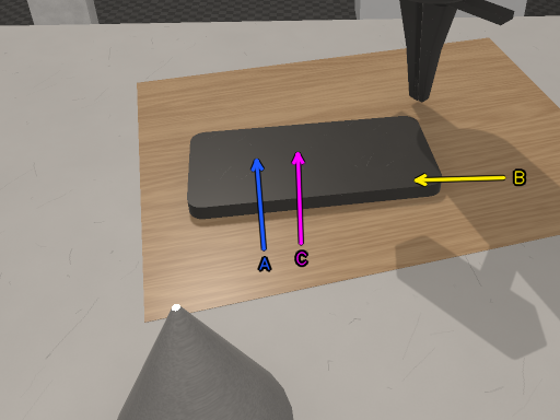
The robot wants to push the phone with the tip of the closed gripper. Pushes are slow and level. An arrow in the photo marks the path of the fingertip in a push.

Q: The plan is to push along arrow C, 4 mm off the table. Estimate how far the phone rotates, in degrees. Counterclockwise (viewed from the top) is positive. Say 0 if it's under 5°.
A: -23
